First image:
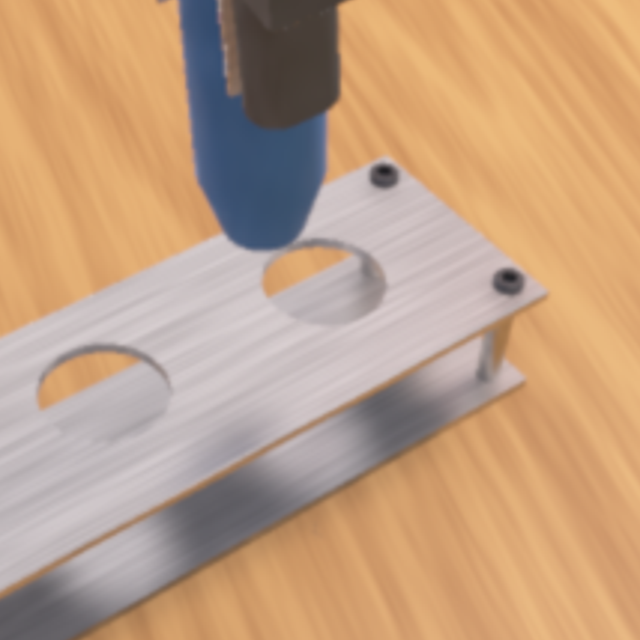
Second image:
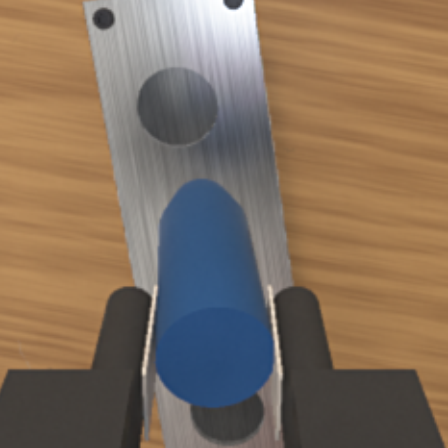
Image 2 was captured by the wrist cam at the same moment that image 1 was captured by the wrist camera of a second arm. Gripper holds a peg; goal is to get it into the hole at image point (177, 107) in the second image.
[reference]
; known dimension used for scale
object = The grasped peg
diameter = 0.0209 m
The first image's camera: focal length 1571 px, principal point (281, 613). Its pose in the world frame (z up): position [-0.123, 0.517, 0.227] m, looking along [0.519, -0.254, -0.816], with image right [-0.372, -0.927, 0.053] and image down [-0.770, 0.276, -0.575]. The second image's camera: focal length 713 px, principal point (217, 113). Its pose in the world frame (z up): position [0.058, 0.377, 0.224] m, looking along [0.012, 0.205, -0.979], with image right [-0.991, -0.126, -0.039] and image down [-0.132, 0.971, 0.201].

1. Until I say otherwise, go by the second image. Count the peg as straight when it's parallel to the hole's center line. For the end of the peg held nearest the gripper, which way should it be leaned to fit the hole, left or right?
left
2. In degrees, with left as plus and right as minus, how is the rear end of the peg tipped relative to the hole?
-6°
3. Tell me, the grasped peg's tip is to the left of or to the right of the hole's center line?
Right
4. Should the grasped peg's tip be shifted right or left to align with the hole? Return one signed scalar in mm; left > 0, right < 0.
+8.5
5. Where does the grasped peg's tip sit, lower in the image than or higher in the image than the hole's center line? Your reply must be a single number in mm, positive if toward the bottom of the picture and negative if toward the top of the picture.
+19.0
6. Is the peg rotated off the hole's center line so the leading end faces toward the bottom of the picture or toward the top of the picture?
Up
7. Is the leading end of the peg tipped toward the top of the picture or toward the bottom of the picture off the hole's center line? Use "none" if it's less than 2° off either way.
Up
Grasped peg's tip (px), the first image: (263, 216)
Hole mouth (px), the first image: (324, 281)
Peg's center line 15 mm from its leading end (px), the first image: (260, 152)
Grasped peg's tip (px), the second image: (201, 205)
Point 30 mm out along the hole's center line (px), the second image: (165, 131)
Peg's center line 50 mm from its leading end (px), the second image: (213, 329)
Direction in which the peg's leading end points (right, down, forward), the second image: [-0.07, -0.34, 0.94]
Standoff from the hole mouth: 28.9 mm
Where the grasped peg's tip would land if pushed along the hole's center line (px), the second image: (207, 172)
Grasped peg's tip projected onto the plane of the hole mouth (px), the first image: (256, 343)
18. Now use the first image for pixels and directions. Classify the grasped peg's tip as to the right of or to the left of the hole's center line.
Left
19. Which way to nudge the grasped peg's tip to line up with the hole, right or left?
Right
